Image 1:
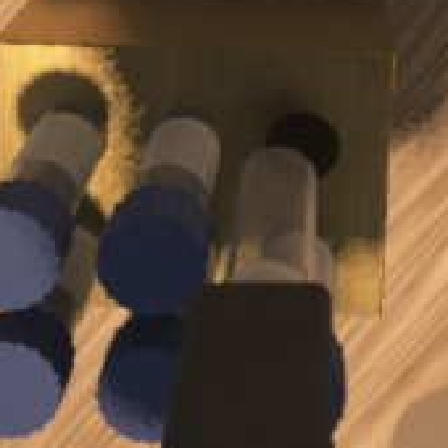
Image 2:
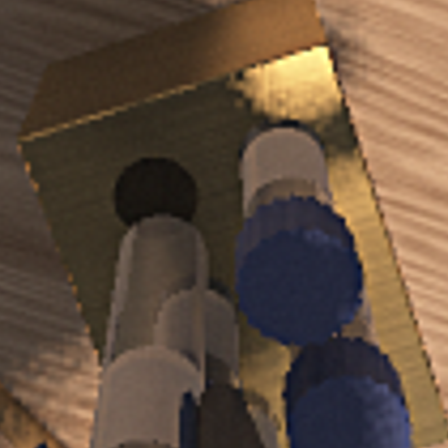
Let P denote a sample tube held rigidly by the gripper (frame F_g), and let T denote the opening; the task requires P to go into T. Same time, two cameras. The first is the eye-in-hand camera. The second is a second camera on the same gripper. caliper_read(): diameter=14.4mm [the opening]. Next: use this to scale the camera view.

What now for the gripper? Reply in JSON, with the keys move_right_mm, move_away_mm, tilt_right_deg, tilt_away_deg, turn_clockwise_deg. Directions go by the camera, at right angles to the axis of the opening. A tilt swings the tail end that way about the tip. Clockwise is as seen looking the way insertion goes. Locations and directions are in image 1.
{"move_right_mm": 3.9, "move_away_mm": -0.7, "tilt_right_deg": 0, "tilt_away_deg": 0, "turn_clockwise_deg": 0}
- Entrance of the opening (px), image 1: (302, 147)
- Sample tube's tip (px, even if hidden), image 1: (278, 180)
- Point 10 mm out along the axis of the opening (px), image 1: (301, 166)
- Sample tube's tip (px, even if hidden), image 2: (163, 253)
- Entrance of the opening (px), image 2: (155, 197)
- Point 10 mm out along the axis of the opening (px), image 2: (153, 218)
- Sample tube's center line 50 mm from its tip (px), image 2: (151, 401)
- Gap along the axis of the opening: 16.1 mm
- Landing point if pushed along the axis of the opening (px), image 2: (166, 217)
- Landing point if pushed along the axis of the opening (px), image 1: (281, 148)
